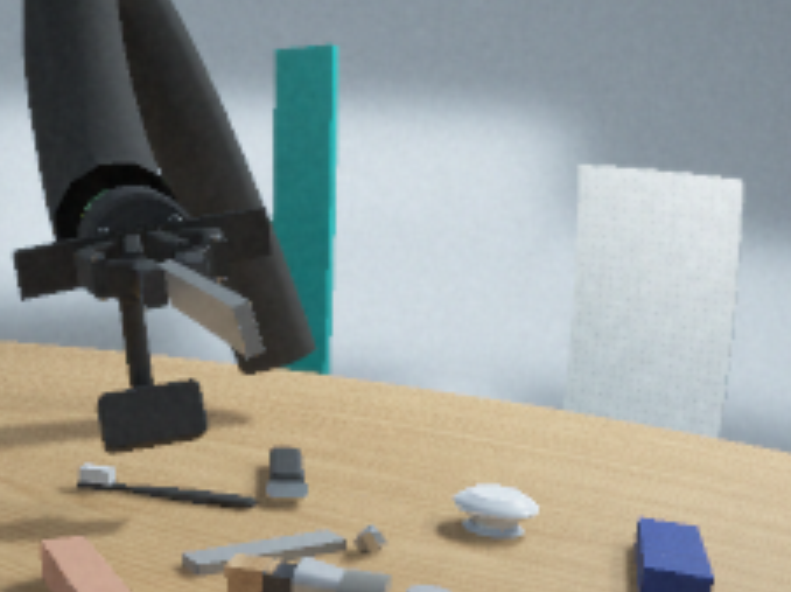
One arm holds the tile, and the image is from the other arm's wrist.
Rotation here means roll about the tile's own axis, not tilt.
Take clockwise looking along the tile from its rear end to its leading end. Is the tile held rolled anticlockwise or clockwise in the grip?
Clockwise
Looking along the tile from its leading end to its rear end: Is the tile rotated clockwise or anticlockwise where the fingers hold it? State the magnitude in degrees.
Anticlockwise, 10 deg
